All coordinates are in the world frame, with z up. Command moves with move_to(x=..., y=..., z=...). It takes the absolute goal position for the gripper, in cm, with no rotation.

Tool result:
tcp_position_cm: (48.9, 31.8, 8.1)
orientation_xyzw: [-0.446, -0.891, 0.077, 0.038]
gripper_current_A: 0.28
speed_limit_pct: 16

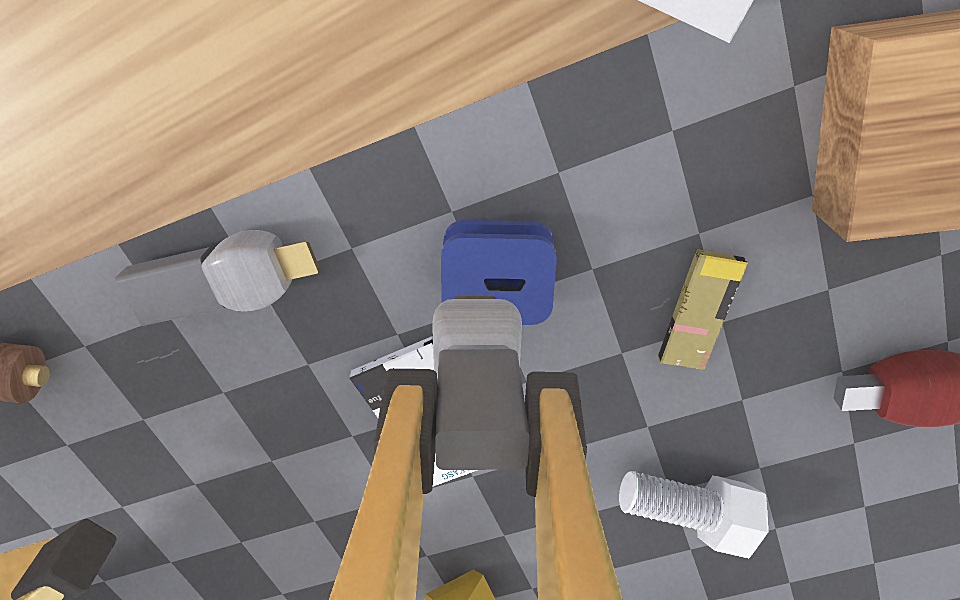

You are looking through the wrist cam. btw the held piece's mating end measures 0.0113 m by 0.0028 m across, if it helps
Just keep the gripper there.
move_to(x=48.9, y=31.8, z=8.1)
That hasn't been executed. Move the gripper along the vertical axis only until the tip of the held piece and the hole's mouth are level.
move_to(x=48.9, y=31.8, z=5.9)
